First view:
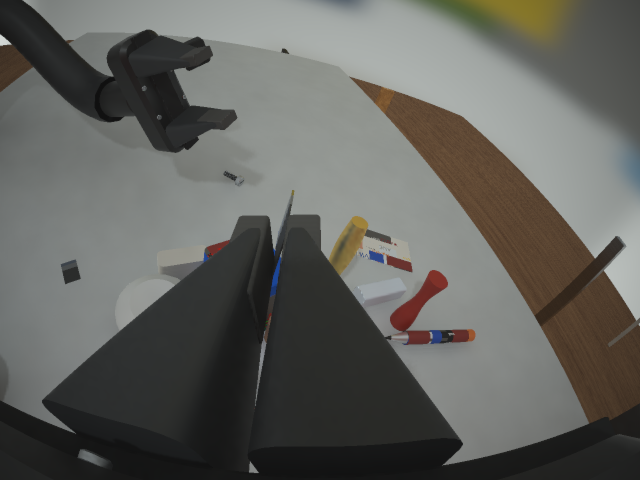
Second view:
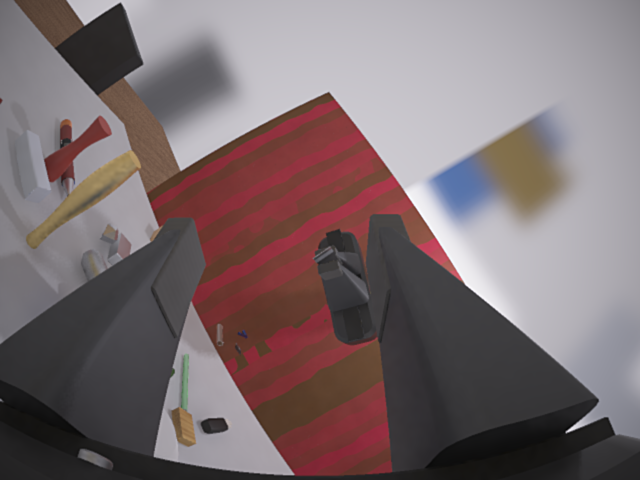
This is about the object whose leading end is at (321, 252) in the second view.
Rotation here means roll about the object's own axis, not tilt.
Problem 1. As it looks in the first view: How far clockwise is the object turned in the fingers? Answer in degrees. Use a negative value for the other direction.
20

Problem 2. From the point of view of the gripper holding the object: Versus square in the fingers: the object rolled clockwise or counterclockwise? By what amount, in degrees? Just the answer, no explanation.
clockwise, 20°

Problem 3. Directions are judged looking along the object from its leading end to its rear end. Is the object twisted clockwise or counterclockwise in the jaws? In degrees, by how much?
counterclockwise, 20°

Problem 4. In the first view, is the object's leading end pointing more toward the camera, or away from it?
away
